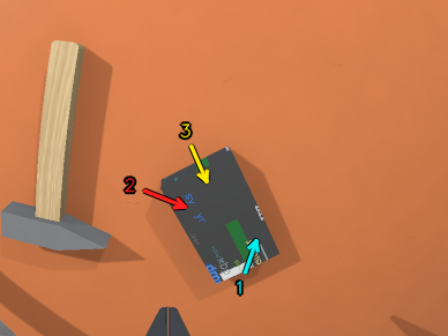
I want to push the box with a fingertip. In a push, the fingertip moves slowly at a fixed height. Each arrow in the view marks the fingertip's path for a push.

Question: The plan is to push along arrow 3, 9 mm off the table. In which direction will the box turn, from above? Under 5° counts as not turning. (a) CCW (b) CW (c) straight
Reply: c
